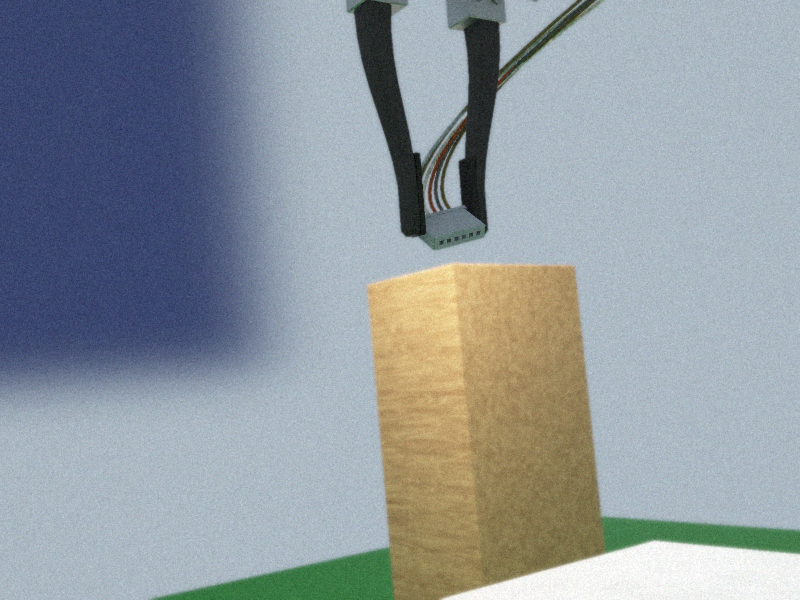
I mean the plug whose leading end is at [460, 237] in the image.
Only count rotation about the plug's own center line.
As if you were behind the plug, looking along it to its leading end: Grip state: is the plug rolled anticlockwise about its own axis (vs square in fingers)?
No

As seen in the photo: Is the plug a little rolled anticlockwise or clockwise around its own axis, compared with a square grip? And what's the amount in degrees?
15.2 degrees anticlockwise

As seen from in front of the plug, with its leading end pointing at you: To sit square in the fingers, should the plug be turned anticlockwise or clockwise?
Clockwise

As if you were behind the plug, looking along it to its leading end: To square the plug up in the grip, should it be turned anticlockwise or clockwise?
Anticlockwise
